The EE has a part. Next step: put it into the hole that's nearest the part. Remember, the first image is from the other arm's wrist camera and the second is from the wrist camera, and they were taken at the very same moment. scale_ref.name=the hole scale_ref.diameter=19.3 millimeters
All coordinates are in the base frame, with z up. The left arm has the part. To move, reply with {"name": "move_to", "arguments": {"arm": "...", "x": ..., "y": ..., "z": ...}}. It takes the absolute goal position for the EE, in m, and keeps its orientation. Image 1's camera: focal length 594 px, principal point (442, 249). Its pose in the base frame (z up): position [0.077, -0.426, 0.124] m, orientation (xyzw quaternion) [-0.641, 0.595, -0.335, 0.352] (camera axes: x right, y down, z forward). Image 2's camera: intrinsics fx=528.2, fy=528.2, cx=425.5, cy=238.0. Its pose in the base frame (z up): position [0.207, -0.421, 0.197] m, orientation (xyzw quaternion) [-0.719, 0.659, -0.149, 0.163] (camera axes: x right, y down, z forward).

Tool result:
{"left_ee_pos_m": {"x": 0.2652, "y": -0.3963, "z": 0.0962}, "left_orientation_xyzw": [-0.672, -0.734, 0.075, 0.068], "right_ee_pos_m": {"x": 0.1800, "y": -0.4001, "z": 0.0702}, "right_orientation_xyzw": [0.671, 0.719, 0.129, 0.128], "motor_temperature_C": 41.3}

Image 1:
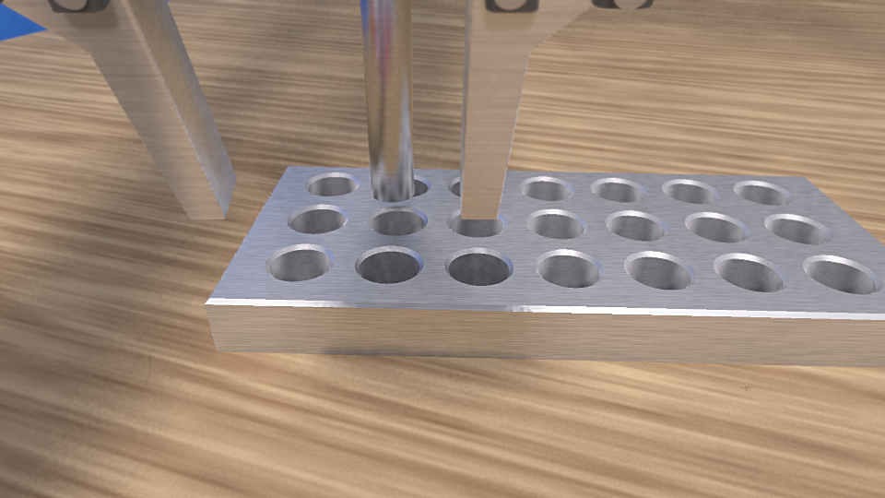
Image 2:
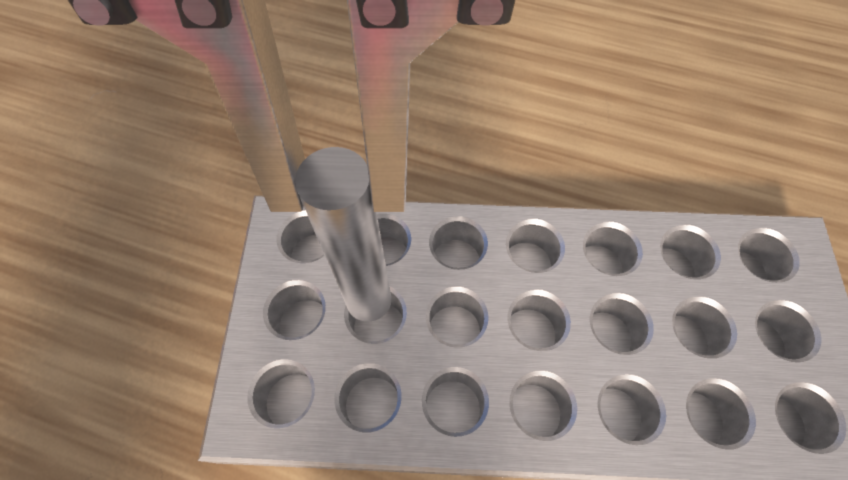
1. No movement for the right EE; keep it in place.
{"name": "move_to", "arguments": {"arm": "right", "x": 0.1800, "y": -0.4001, "z": 0.0702}}

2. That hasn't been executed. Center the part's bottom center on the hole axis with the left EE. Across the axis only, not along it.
{"name": "move_to", "arguments": {"arm": "left", "x": 0.2640, "y": -0.3978, "z": 0.0962}}
